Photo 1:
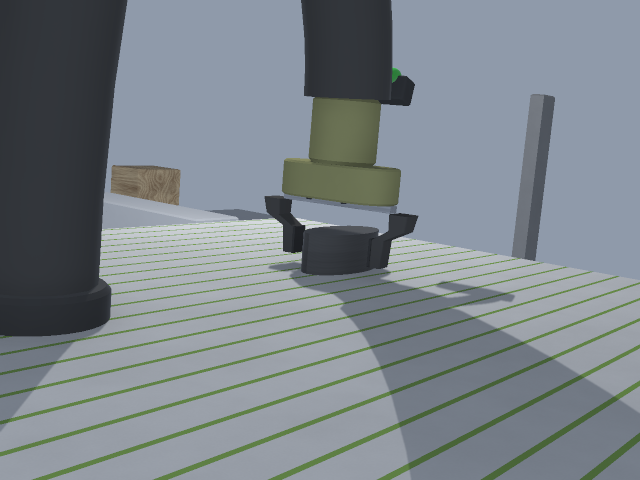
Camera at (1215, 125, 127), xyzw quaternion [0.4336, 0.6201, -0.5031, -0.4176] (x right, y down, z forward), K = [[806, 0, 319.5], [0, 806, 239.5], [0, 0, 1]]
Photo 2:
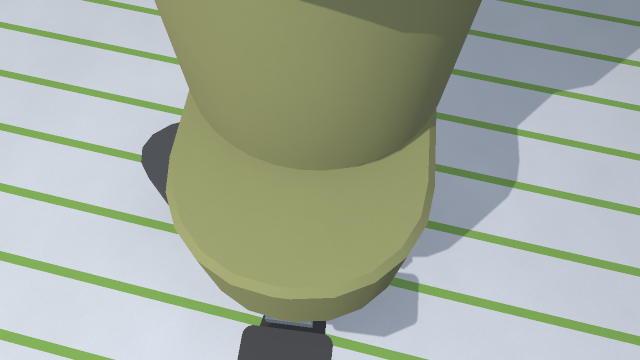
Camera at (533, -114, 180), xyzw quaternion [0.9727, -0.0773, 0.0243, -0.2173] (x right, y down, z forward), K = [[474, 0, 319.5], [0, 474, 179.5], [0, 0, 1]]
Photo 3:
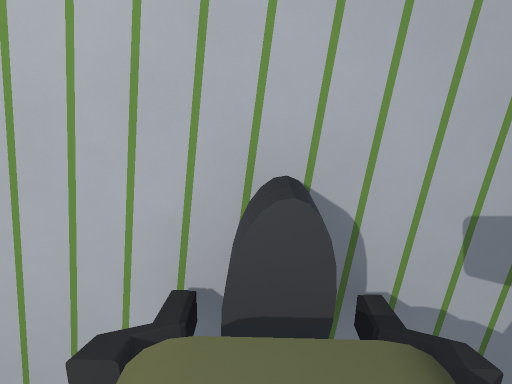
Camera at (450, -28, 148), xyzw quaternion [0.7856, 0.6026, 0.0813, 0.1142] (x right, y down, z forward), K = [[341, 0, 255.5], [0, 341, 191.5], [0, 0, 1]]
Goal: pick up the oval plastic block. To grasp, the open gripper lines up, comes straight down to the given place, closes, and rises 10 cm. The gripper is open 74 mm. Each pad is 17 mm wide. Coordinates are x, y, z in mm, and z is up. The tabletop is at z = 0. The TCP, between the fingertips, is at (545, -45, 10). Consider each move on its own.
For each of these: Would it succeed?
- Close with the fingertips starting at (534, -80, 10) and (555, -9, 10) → Yes.
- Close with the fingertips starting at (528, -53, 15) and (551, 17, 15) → No.
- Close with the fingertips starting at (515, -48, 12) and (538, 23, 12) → No.
